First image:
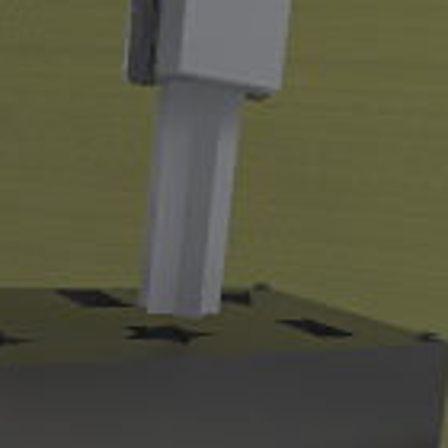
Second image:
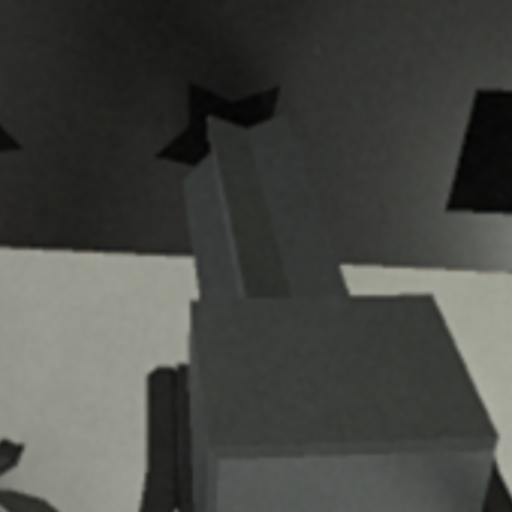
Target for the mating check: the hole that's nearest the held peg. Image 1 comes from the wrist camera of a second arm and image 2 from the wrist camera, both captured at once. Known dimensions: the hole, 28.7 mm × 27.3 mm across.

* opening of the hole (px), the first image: (165,333)
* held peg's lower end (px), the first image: (176,310)
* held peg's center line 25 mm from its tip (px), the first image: (185,224)
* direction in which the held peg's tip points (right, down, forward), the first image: [-0.11, 0.98, 0.18]
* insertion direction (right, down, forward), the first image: [-0.08, 0.98, 0.20]
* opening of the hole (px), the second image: (227,139)
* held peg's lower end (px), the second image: (244,161)
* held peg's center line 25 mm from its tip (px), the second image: (262,233)
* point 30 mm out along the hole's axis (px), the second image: (240,222)
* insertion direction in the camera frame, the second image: [-0.01, -0.53, 0.85]
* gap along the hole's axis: 6.7 mm
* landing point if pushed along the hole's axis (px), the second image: (241,144)
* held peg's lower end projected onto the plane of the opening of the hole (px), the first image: (175,333)
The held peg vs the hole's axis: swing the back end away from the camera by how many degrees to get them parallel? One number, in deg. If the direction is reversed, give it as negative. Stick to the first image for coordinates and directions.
-1.1
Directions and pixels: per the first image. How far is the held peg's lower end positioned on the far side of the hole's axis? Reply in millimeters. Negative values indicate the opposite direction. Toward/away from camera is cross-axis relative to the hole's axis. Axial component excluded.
0.4
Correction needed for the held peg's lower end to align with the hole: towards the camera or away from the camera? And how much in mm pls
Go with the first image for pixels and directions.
0.4 mm towards
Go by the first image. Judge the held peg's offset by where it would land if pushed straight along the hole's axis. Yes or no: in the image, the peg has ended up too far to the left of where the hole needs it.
No
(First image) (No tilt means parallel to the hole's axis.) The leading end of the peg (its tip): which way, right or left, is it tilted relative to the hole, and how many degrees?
Left, 2.0°
